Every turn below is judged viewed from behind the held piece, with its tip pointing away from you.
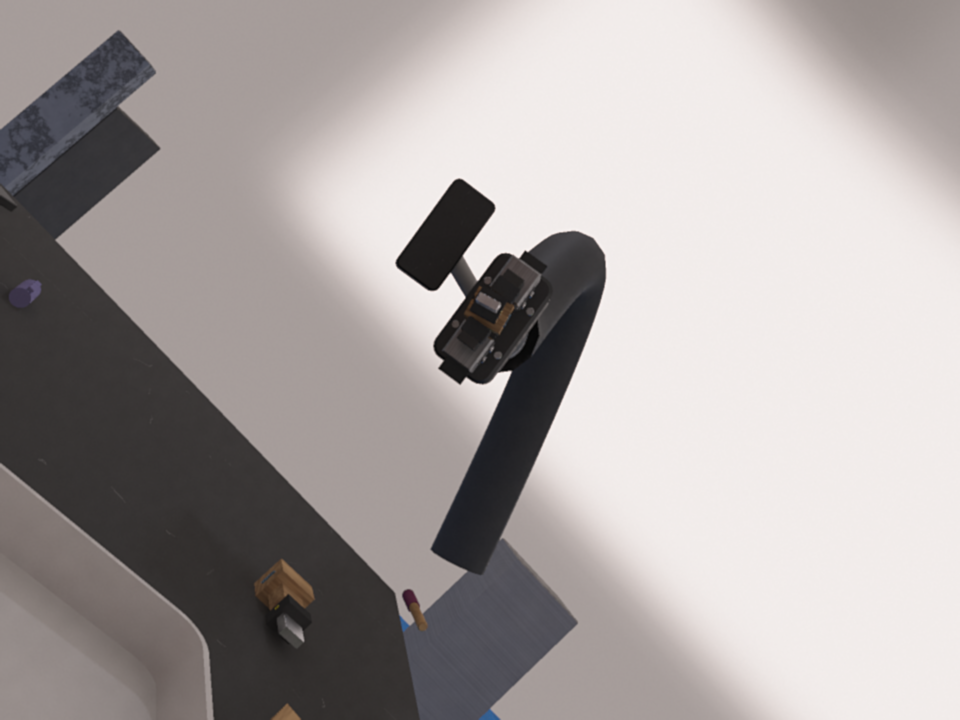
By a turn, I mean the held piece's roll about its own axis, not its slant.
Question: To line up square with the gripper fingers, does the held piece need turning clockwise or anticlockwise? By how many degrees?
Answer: Anticlockwise, 7 degrees
